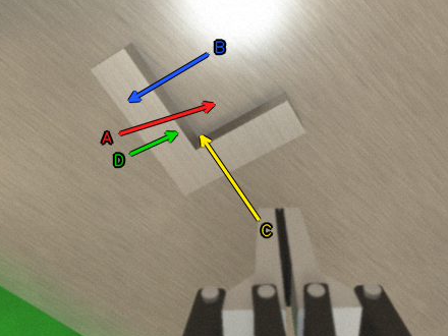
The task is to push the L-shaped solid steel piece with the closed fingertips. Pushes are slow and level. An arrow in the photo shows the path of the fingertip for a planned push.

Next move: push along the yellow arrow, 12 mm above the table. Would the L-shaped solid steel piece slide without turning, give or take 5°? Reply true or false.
true
